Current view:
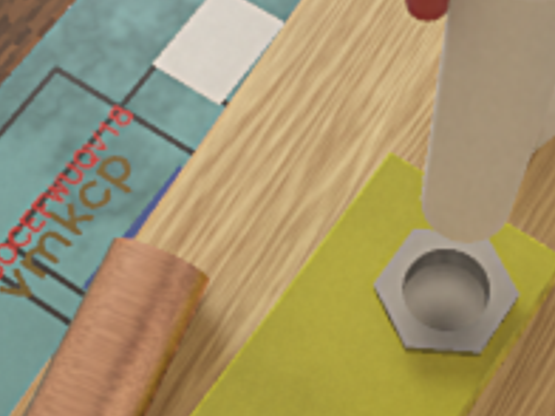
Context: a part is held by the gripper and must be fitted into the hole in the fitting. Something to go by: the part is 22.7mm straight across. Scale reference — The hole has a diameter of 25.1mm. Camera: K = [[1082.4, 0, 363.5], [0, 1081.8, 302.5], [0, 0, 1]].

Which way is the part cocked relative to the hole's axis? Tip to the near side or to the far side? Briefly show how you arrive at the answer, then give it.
If it were straight, the part would be seen about 25° from end-on
It's seen about 22° from end-on
Its rear end leans 25 - 22 = 3° to the near side, so its tip points to the far side
So: Far side
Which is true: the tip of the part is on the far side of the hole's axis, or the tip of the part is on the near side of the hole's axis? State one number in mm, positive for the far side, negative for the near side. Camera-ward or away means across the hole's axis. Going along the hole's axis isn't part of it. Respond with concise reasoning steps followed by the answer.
Tip at (466, 200), hole at (446, 289)
Gap along the axis ≈ 43.6 mm
Pushed straight in, it lands at (453, 263)
Its miss has a component of 26.5 px to the far side
Scale that way ≈ 3.25 px/mm
Offset = 26.5 / 3.25 = 8.2 mm
So: 8.2
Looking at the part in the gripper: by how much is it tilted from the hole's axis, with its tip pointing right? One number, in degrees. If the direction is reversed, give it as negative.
-1
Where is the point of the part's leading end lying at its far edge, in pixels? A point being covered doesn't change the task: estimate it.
(474, 159)
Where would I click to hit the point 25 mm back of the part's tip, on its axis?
(476, 160)
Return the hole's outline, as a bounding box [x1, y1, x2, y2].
[402, 248, 490, 330]
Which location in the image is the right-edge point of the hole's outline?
(489, 297)
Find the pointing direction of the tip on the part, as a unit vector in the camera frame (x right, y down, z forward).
[0.00, 0.27, 0.96]
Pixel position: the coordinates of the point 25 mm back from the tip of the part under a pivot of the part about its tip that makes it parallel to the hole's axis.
(475, 154)
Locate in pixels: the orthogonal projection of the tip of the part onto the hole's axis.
(457, 229)
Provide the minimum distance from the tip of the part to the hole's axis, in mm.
8.2 mm
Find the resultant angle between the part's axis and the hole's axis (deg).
4°
